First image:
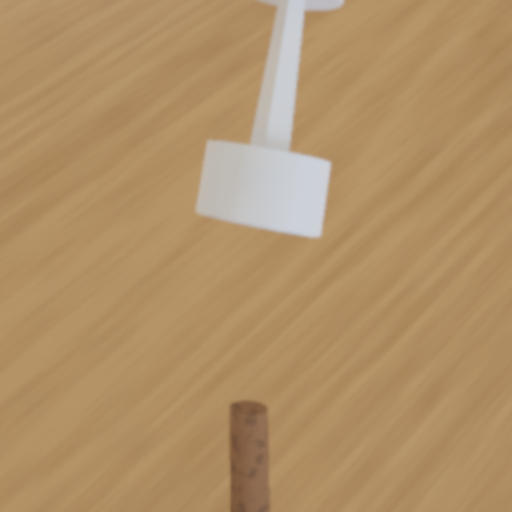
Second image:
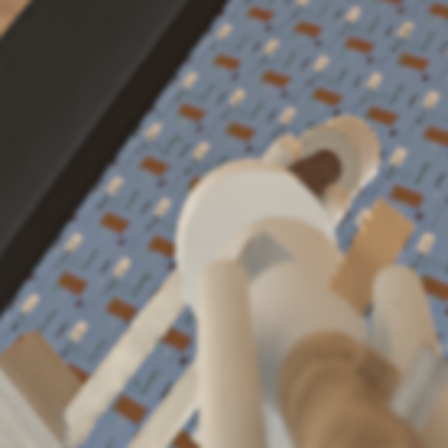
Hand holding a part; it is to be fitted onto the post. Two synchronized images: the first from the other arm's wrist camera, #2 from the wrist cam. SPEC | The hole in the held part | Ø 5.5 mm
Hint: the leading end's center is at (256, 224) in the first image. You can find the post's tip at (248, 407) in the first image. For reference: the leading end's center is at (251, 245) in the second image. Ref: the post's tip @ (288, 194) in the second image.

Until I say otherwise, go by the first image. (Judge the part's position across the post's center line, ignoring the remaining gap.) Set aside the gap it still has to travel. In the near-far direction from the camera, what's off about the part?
It's too near the camera.
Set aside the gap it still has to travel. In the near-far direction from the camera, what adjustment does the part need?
Move it farther from the camera.
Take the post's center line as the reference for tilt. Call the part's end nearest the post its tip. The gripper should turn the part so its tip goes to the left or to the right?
So the tip goes to the right.
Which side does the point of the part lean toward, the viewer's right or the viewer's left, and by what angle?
The viewer's left, 10°
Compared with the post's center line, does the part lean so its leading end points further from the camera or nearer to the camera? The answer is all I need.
nearer
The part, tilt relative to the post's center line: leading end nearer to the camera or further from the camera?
nearer
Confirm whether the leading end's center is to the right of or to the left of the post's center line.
right
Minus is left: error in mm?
1.6 mm
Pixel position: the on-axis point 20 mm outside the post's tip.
(245, 259)
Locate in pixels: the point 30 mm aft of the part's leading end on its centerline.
(290, 10)
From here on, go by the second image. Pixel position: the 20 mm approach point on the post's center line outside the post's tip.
(270, 207)
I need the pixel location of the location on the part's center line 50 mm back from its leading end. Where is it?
(307, 351)
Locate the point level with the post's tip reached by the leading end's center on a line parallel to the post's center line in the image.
(277, 223)
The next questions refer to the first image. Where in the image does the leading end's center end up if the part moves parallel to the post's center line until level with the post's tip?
(260, 418)
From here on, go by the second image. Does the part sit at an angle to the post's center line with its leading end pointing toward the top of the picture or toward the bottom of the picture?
up
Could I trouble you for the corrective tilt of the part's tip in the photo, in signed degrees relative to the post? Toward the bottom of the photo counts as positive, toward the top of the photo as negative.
+3°
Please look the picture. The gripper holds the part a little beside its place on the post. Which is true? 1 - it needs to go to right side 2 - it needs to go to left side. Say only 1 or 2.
1
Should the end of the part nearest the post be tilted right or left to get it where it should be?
right
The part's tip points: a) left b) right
a
